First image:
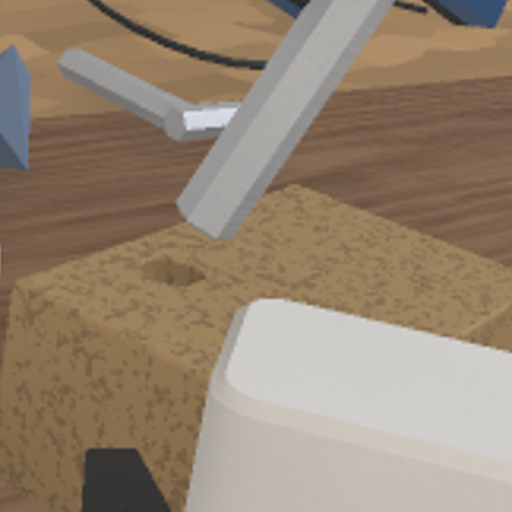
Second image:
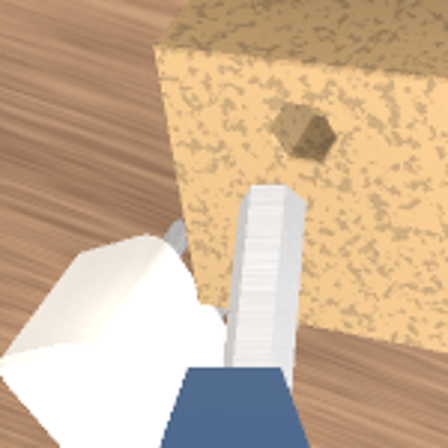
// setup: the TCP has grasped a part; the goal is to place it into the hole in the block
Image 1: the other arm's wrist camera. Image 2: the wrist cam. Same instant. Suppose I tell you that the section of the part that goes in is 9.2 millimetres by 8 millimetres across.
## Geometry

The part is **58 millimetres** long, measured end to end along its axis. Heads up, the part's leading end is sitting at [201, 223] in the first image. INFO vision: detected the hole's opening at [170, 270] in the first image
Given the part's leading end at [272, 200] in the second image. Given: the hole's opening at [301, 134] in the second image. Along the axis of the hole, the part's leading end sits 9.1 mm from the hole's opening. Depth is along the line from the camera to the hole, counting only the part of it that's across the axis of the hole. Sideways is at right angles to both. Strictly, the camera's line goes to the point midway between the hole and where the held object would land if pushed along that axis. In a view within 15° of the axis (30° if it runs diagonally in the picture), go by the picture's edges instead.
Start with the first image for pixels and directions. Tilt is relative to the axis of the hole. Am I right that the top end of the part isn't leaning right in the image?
No
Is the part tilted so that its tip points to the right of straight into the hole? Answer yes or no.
no
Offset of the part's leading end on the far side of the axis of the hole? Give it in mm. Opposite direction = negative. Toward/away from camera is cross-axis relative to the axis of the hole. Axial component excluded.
-3
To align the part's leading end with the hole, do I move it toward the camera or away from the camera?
away
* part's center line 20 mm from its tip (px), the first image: [283, 102]
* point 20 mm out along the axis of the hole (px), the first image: [193, 136]
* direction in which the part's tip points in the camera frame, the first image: [-0.52, 0.80, 0.29]
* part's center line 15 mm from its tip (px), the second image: [264, 295]
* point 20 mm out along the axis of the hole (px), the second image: [247, 222]
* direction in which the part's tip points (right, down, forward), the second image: [0.09, -0.93, 0.37]
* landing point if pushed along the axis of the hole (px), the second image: [296, 161]
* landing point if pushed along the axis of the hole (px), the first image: [190, 284]
